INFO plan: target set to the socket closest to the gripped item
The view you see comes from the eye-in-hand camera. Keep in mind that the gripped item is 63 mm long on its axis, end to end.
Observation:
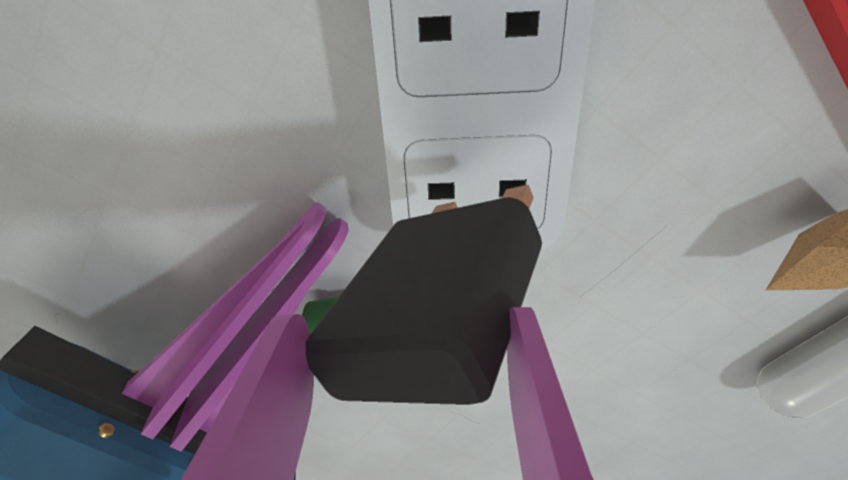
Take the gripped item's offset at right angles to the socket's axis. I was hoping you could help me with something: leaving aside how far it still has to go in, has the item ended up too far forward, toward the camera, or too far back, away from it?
forward

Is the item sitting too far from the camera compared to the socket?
No

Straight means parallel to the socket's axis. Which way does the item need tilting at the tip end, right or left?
Left

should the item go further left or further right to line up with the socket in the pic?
further left

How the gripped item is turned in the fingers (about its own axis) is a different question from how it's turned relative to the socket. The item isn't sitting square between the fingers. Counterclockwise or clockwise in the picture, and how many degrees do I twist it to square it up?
Clockwise, 24°

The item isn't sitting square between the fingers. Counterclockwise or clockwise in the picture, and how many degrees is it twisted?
Counterclockwise, 24°

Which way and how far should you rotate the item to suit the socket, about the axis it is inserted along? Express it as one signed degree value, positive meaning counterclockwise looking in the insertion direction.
-23°
